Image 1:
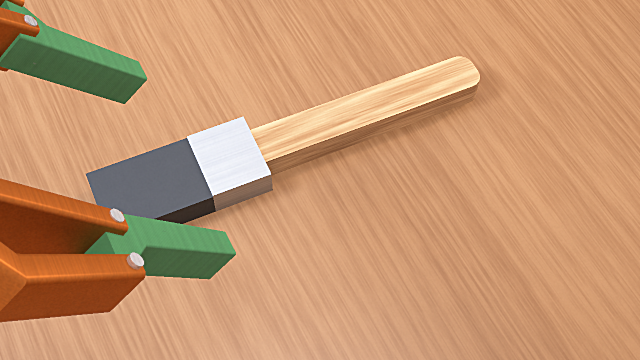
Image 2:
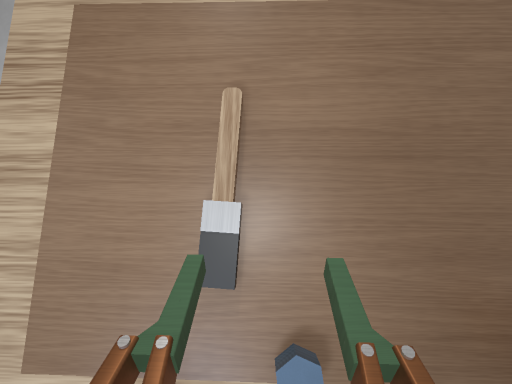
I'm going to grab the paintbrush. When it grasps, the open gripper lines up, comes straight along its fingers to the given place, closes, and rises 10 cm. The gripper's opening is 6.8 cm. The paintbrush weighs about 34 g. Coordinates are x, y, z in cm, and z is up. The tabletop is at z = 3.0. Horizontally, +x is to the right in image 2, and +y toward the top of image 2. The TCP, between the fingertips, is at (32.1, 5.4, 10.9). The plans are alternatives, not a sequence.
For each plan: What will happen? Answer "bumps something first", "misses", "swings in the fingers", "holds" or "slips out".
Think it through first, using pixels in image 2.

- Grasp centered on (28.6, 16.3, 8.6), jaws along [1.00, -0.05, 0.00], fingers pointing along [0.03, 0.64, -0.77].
Open fingertips: (168, 104) and (261, 107)
Their height above the table: 5.6 cm
Way in: clear.
Between the pads: nothing. They close 5.1 cm short of it.
Answer: misses

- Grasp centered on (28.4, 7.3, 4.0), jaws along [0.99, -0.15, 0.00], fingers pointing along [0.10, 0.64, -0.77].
Open fingertips: (180, 225) and (259, 237)
Their height above the table: 1.0 cm
Way in: clear.
The fingers overlap it by 0.8 cm from their tips.
Width at the pads: 3.2 cm
Once gripped, the pads press on it about 5° from head-on.
Weight: about 34 g
Center of mass: (224, 195)
The pads can hold that.
Answer: holds
